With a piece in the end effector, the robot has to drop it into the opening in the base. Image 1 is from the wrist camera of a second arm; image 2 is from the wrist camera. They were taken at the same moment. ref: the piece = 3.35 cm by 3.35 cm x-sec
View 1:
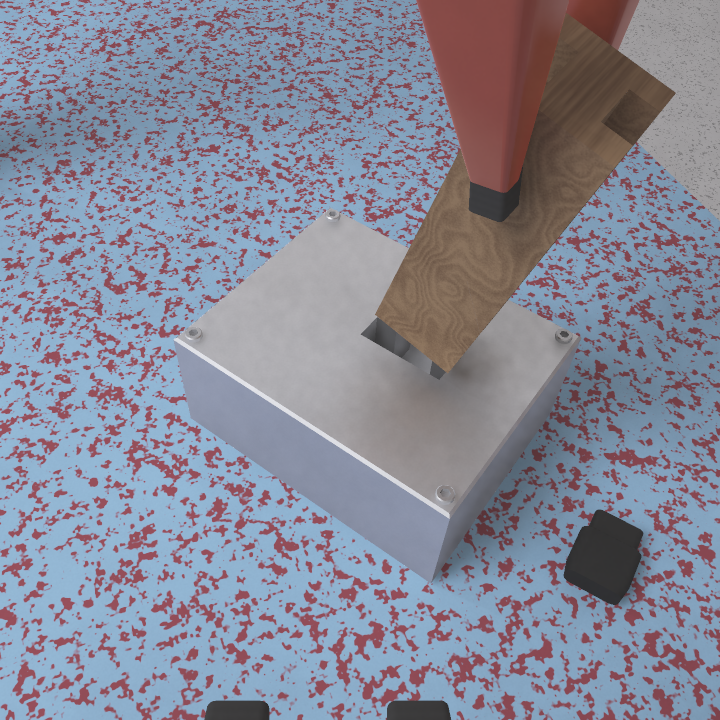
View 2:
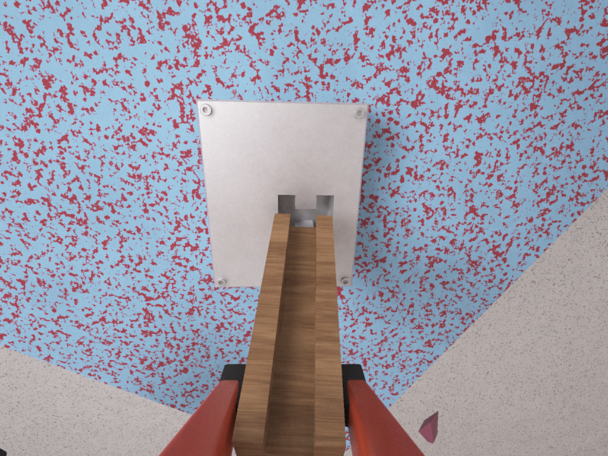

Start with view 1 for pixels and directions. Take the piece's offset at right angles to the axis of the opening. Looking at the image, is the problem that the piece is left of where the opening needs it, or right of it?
It's right of it.

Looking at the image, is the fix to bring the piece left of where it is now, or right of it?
The fix is to bring it left.

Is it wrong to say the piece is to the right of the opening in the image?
No

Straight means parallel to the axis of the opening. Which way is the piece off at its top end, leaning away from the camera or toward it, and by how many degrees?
Toward the camera, 11°

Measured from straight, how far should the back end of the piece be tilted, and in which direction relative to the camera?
11°, away from the camera

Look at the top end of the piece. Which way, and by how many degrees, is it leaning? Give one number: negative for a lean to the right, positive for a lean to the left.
-13°

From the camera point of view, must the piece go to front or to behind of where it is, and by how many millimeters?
To behind, 4 mm

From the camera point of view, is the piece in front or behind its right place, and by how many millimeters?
In front, 4 mm
